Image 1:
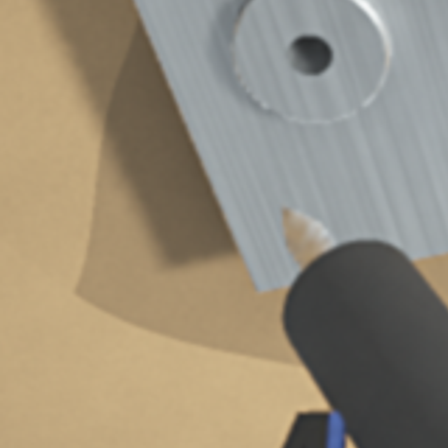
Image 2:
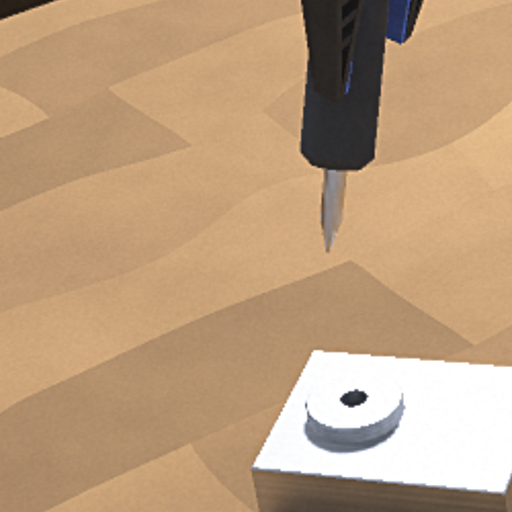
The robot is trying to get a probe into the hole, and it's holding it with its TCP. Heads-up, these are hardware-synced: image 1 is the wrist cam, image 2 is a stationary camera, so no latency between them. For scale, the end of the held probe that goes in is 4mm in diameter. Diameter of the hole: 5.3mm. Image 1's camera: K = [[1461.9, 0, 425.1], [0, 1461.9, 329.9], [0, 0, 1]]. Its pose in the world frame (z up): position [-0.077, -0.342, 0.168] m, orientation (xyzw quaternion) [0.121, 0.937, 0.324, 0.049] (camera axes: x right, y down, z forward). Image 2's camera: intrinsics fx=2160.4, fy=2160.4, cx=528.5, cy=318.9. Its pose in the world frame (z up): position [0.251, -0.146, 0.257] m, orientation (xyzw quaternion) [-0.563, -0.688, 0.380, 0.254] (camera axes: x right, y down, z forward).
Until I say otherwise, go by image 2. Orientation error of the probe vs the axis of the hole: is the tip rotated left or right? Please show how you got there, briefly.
Tip at [327, 252]
20 mm back along its center line: [338, 139]
If it were straight, that would be at [312, 155]
The difference has a component of 28.4 px right
At about 5.85 px/mm, that's 28.4 / 5.85 = 4.9 mm
Its rear end leans asin(4.9 / 20) = 14° that way, so its tip points left
Answer: left
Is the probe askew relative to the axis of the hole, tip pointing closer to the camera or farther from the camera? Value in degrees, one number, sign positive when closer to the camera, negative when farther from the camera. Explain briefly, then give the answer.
If it were straight, the probe would be seen about 57° from end-on
It's seen about 78° from end-on
Its rear end leans 78 - 57 = 21° farther from the camera, so its tip points closer to the camera
Answer: 21
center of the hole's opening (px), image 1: [310, 55]
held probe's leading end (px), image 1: [284, 207]
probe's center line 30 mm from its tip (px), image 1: [409, 385]
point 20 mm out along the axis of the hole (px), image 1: [295, 146]
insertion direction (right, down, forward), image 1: [0.01, -0.62, 0.79]
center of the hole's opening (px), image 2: [354, 398]
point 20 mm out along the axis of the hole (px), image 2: [339, 310]
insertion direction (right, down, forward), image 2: [0.08, 0.81, 0.58]
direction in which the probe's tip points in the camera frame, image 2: [-0.11, 0.97, 0.22]
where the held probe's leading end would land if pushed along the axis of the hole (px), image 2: [351, 397]
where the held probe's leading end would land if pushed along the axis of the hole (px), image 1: [309, 50]
